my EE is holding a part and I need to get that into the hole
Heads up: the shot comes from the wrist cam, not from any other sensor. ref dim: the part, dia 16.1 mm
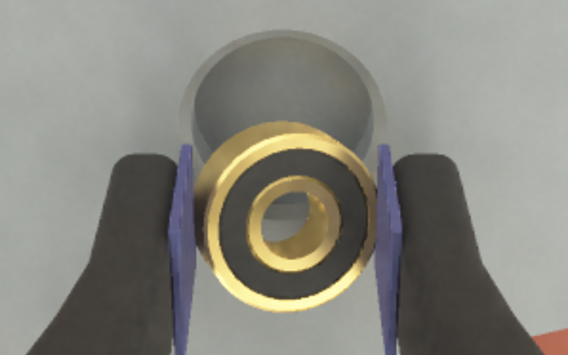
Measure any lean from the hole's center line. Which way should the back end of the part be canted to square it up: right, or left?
It should be canted left.
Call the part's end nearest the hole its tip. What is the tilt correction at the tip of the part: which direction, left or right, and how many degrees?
Right, 16°
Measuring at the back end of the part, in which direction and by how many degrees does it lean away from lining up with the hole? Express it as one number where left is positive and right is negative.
-16°
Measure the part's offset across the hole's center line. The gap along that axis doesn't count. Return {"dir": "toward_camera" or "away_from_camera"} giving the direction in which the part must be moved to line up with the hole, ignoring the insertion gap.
{"dir": "toward_camera"}
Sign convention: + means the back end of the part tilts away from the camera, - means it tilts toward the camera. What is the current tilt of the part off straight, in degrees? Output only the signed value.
-13
